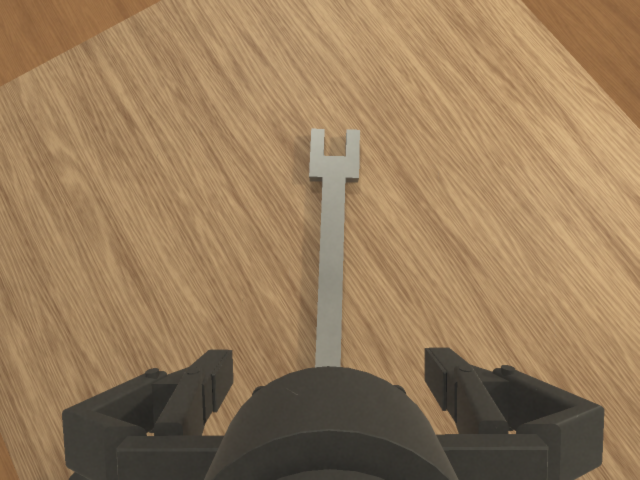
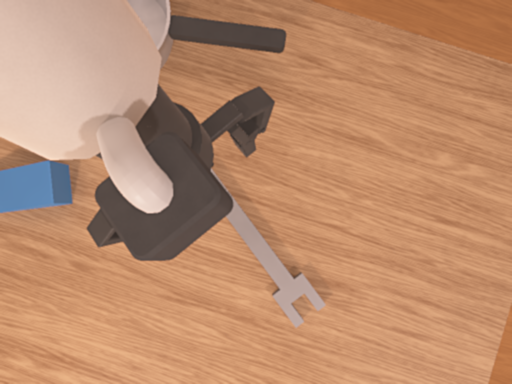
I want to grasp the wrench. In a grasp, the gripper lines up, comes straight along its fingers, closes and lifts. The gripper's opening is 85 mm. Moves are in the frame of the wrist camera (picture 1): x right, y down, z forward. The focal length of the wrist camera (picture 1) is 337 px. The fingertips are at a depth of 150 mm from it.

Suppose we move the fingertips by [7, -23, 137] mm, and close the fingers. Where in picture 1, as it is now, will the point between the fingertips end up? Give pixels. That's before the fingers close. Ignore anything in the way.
[332, 278]

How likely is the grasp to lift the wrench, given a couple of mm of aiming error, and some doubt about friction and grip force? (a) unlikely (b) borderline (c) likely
c

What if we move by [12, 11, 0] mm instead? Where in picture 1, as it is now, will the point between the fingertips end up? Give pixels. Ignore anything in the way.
[356, 390]

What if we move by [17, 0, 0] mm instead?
[365, 365]
